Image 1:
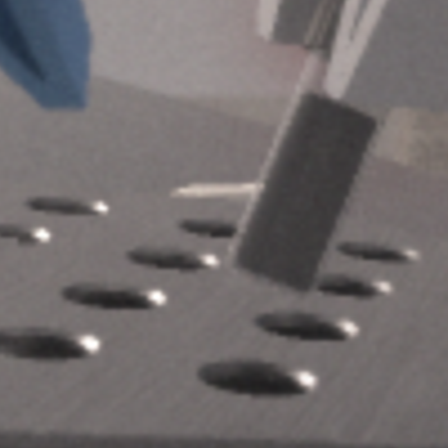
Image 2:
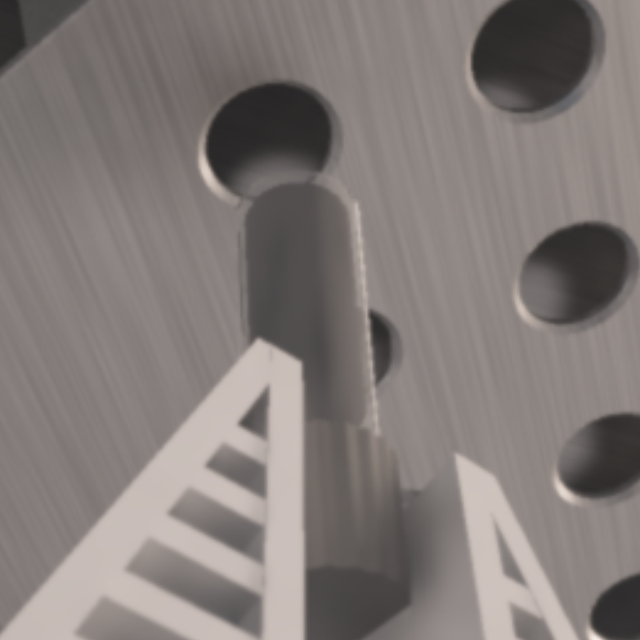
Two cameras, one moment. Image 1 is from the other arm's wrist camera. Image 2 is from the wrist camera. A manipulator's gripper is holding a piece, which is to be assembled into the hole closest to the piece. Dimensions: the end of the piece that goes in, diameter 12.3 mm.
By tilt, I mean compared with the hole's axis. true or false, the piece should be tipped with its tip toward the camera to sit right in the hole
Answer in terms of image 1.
false

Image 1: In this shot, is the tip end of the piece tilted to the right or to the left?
It's tilted to the left.
